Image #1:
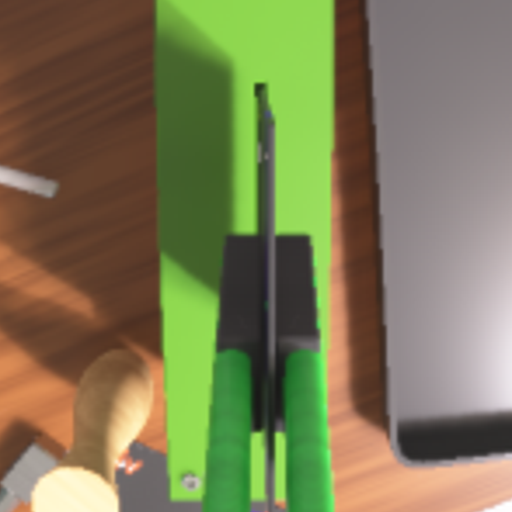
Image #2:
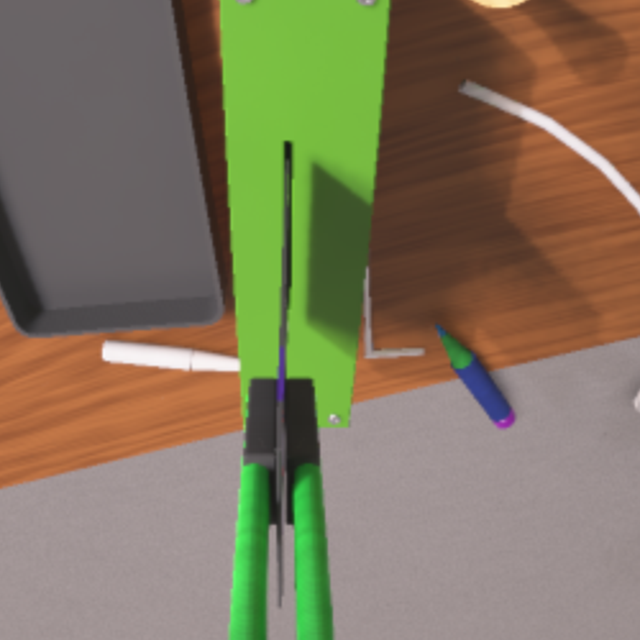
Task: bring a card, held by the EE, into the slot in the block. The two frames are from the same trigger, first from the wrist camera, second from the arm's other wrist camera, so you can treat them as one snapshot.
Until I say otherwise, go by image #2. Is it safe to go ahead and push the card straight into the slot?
Yes. It's lined up and straight, so guide it straight in.
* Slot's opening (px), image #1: (260, 209)
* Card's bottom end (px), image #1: (261, 218)
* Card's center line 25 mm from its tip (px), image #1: (263, 243)
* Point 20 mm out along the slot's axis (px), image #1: (261, 228)
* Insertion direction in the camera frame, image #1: [-0.02, -0.29, 0.96]
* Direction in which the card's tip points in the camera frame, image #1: [-0.02, -0.29, 0.96]
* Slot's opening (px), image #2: (287, 233)
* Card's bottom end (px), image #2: (286, 250)
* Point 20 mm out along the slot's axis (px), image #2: (286, 277)
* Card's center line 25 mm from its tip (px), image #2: (285, 313)
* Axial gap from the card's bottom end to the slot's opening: 8.6 mm
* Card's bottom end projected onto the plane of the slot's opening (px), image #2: (286, 232)
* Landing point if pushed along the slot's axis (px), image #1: (261, 210)
